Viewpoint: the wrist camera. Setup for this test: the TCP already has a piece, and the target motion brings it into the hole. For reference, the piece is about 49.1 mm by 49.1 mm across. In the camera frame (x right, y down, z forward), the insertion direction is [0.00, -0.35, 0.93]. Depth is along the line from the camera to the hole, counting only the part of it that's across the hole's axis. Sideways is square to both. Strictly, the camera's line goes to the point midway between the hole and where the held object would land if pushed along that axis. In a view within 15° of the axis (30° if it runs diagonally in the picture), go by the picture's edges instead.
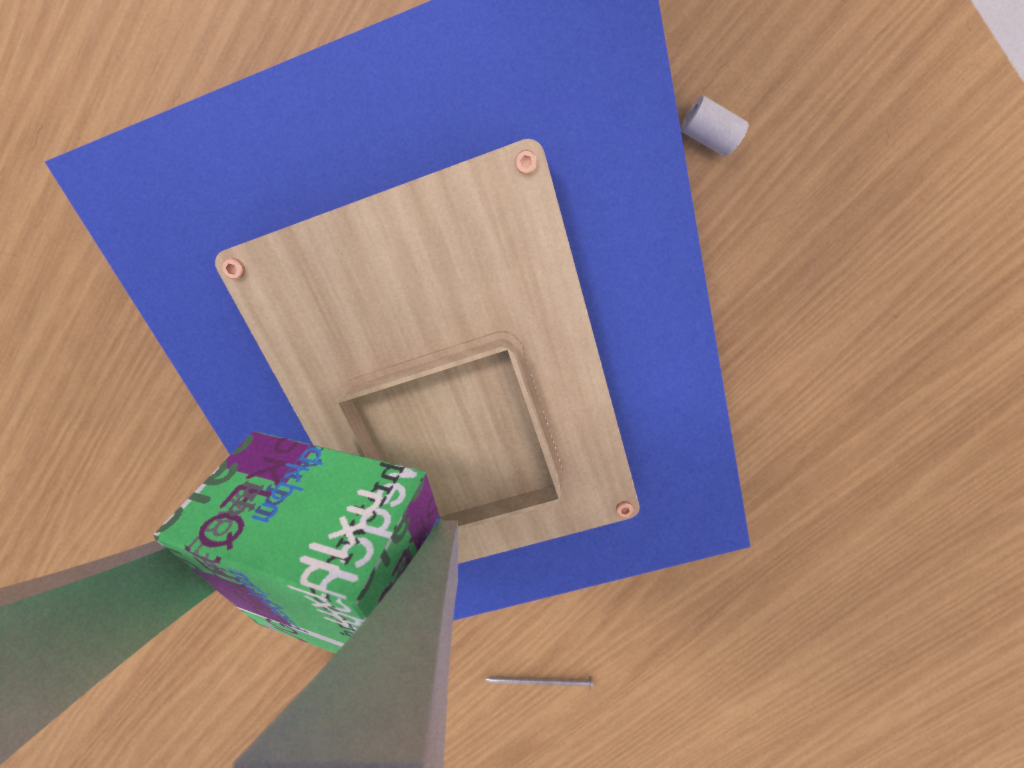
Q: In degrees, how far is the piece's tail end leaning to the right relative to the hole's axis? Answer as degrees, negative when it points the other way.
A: -8
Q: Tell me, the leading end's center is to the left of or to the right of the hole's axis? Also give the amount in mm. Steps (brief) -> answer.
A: Leading end at (364, 504), hole at (453, 453)
Gap along the axis ≈ 17.7 mm
Pushed straight in, it lands at (381, 470)
Its miss has a component of 60.5 px to the left
Scale that way ≈ 3.21 px/mm
Offset = 60.5 / 3.21 = 18.8 mm
=> 18.8 mm left
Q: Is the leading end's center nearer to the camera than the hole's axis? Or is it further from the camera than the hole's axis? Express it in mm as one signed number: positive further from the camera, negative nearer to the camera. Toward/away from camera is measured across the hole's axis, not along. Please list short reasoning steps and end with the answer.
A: Leading end at (364, 504), hole at (453, 453)
Gap along the axis ≈ 17.7 mm
Pushed straight in, it lands at (381, 470)
Its miss has a component of 40.2 px further from the camera
Scale that way ≈ 2.74 px/mm
Offset = 40.2 / 2.74 = 14.7 mm
=> 14.7
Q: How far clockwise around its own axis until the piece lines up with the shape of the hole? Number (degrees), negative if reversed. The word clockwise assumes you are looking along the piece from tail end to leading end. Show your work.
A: Across its leading end, its midline runs from (293, 485) to (442, 525)
Matched to the hole, that would run from (306, 500) to (433, 509)
So it's rolled about 18° clockwise
=> -18
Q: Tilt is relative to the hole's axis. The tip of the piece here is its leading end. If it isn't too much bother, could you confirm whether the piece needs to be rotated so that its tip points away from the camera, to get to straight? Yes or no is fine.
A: Yes
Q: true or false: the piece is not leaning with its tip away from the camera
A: true
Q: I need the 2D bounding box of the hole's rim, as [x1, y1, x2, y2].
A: [338, 349, 558, 540]
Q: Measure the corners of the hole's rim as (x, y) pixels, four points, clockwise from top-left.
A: (338, 403), (507, 349), (558, 499), (408, 540)
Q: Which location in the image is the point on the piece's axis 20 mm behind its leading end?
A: (321, 572)
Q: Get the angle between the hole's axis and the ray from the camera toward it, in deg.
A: 31
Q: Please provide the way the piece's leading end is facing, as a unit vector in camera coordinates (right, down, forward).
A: [0.30, -0.66, 0.69]
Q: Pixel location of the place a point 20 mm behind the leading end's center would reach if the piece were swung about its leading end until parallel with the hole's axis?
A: (338, 556)
